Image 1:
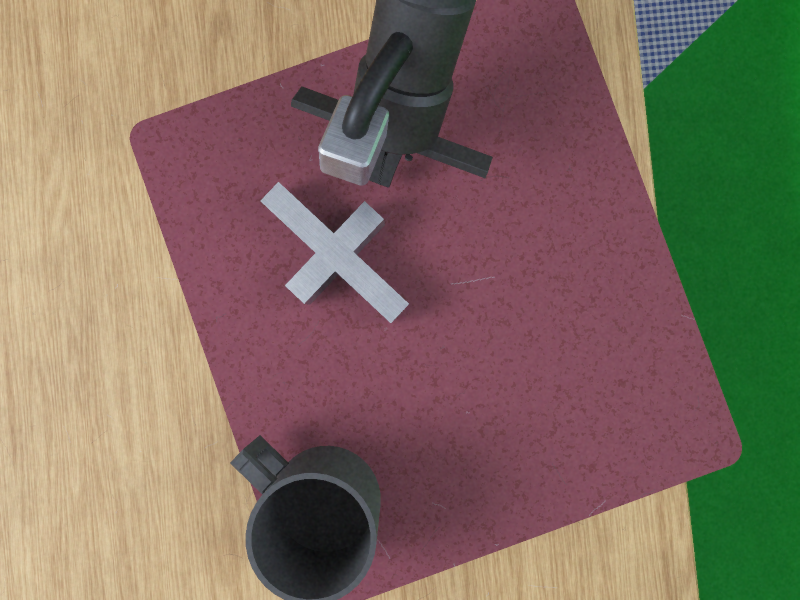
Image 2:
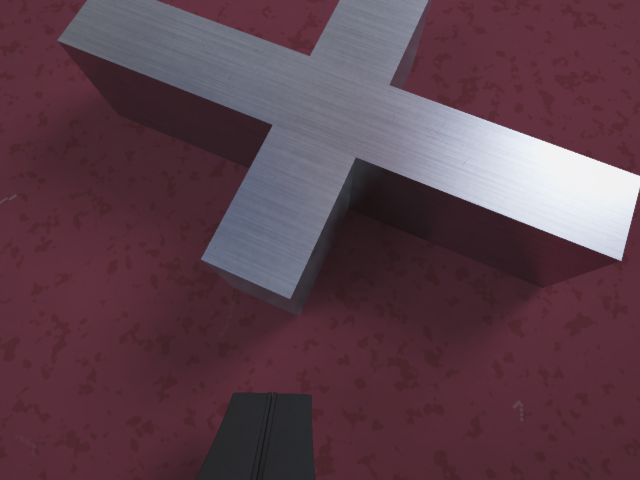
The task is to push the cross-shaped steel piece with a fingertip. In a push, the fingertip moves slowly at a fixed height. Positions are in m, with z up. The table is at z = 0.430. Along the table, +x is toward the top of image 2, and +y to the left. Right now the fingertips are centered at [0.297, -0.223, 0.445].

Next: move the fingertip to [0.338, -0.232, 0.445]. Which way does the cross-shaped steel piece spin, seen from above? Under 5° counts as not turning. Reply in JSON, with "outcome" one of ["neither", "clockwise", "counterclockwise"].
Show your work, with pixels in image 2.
The push goes from [272, 400] to [316, 207].
In image 2, it goes mostly up.
The center of mass is at [330, 140].
The push's line passes through the center of mass.
Pushing up, through the center of mass, slides it with almost no turn.
Answer: {"outcome": "neither"}

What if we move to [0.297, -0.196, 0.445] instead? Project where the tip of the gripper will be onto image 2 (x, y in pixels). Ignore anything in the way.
[138, 400]

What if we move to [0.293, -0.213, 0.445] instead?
[218, 421]

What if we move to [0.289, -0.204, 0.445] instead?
[175, 443]

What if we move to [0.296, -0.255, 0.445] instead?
[435, 403]
